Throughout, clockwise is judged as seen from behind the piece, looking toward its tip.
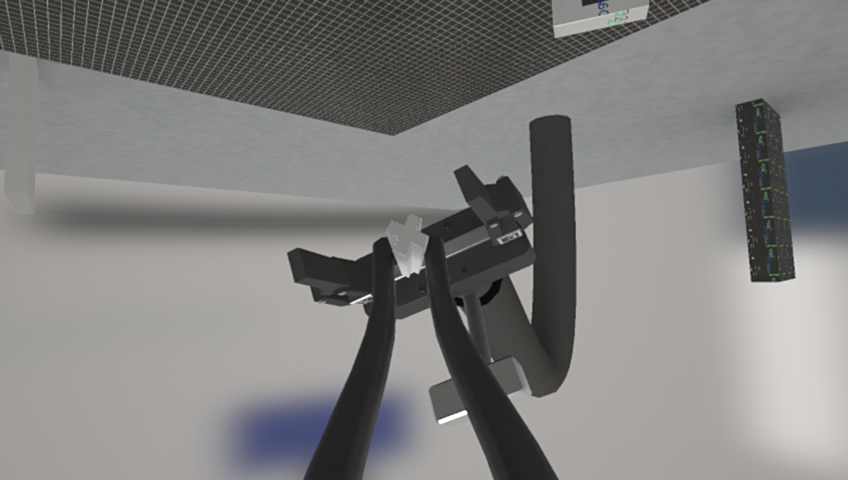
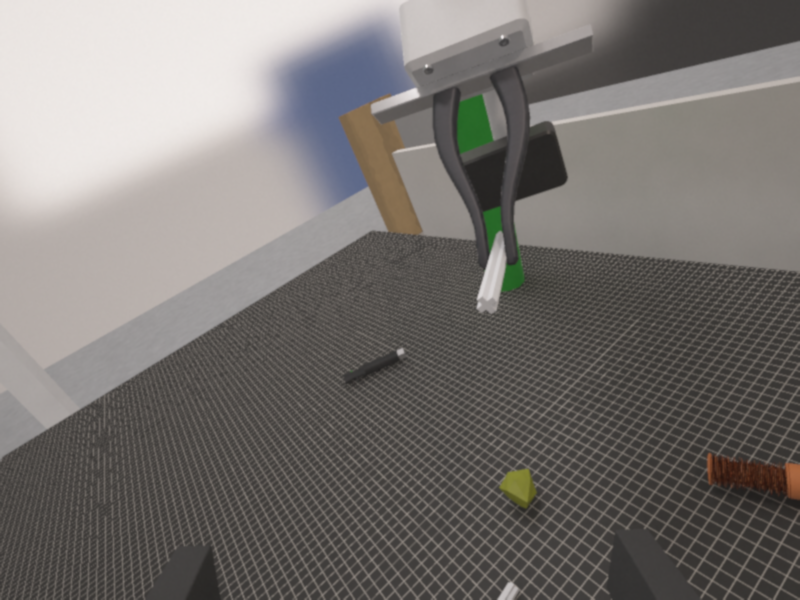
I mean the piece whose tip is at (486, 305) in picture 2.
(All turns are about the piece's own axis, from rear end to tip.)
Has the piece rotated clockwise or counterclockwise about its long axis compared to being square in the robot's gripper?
clockwise
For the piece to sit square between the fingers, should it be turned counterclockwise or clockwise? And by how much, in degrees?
counterclockwise, 29 degrees
